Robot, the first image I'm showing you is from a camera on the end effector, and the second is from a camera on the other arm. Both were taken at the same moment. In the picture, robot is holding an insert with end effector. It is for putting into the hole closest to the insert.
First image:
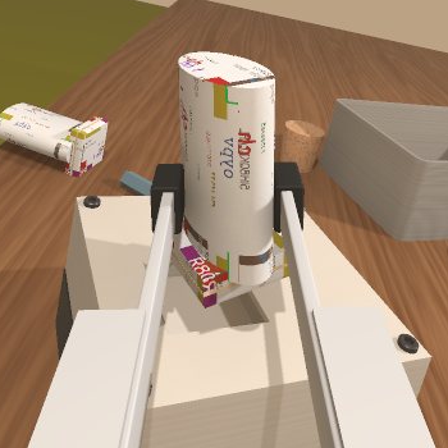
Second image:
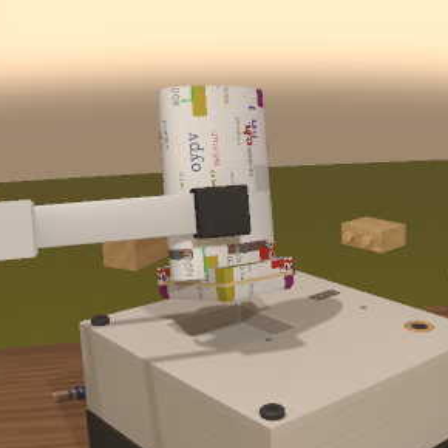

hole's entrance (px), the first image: (203, 289)
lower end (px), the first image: (226, 264)
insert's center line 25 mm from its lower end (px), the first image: (225, 195)
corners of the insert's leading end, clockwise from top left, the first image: (166, 253), (242, 229), (290, 275), (205, 308)
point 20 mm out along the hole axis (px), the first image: (214, 238)
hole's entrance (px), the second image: (230, 323)
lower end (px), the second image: (226, 293)
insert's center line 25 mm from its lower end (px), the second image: (220, 218)
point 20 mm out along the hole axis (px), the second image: (229, 267)
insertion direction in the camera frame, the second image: [0.00, 0.97, 0.25]
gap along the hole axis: 13 mm
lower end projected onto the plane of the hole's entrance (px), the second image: (227, 329)
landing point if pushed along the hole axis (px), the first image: (218, 297)
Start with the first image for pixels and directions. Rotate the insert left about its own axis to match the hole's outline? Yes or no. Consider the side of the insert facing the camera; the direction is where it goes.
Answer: yes
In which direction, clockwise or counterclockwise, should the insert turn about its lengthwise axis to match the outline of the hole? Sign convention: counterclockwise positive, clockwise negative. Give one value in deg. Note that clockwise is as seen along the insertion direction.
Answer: -6.7
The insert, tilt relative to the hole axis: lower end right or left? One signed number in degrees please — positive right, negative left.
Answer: 12.2
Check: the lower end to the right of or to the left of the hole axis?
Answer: right
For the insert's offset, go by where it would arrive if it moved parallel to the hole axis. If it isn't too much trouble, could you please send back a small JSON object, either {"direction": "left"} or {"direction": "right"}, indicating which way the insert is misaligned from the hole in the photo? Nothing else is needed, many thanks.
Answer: {"direction": "right"}
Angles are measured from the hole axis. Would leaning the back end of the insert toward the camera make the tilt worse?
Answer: Yes
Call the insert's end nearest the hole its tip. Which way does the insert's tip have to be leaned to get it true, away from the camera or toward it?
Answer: Toward
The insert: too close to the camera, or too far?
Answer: Too close
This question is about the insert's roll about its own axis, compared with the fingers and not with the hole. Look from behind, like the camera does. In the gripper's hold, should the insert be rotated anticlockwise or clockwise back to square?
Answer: It should be rotated clockwise by 27.9 degrees.
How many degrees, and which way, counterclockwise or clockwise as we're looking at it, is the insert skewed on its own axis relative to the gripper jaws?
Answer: 27.9 degrees counterclockwise
